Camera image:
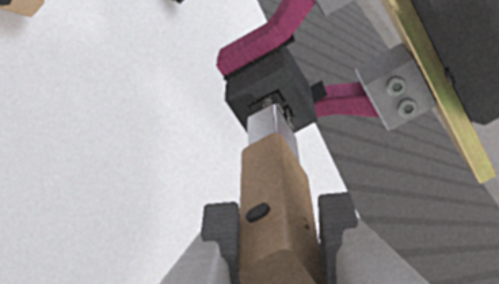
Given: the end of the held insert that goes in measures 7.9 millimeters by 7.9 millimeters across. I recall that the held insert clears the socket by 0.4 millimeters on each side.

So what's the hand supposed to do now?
It's lined up and straight, so slide it straight in.
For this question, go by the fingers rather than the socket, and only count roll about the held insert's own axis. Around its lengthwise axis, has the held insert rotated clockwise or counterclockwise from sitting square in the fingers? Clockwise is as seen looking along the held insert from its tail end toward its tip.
counterclockwise
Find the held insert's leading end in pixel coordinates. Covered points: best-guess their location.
(271, 110)
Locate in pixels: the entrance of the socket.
(271, 110)
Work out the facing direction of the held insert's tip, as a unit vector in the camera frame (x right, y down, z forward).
[-0.10, -0.40, 0.91]
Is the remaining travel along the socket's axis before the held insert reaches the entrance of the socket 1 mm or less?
yes
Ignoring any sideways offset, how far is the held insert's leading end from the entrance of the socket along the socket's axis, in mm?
0.2 mm
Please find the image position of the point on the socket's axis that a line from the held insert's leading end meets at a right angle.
(271, 111)
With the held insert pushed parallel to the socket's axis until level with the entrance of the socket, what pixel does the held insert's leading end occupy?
(271, 109)
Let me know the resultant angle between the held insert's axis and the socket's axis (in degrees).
0 degrees
